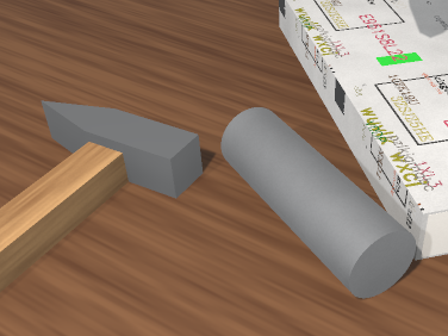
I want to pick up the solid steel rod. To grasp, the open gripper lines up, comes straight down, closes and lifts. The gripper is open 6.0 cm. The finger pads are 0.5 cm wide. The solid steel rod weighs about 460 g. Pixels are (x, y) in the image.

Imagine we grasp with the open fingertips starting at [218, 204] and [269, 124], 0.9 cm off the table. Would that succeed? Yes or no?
No
